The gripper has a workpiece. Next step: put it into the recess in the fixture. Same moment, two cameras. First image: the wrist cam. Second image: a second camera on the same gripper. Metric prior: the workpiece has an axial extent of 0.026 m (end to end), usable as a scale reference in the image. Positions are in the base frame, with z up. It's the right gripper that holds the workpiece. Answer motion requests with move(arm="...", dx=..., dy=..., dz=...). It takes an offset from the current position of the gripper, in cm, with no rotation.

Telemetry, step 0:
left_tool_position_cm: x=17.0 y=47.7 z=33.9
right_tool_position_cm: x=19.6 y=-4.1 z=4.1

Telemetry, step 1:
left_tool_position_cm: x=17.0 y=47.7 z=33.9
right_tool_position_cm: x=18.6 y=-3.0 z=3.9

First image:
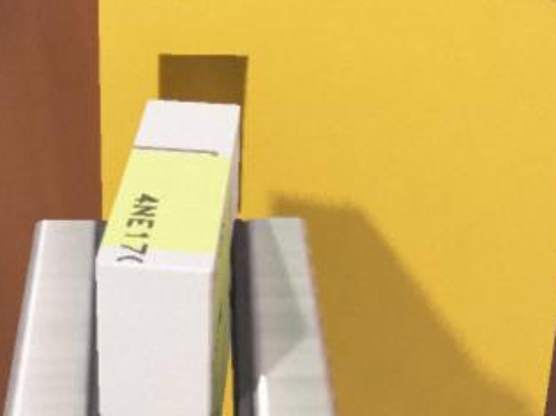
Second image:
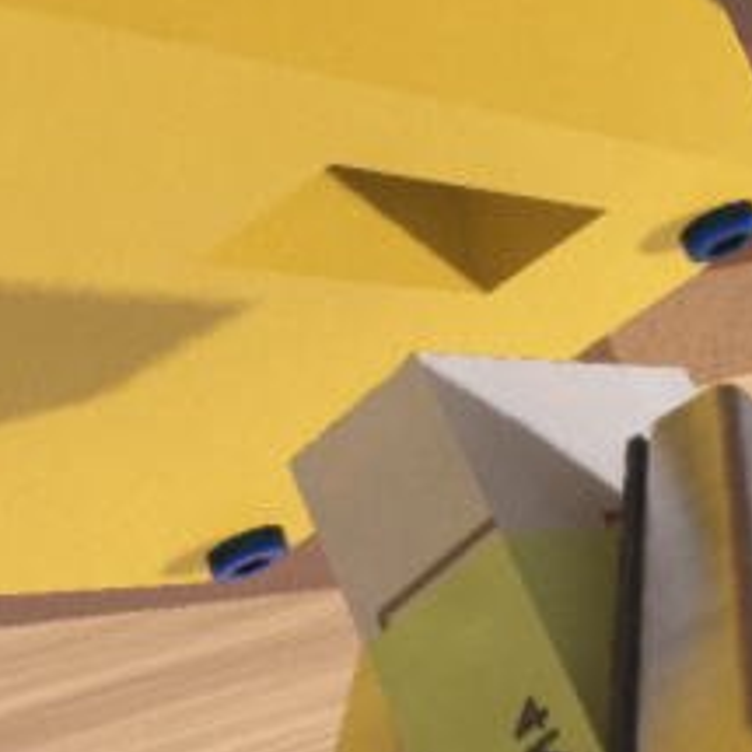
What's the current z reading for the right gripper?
3.9 cm
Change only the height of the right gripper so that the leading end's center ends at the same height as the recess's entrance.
move(arm="right", dx=0.0, dy=0.0, dz=-1.1)
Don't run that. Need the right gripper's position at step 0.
x=19.6 y=-4.1 z=4.1
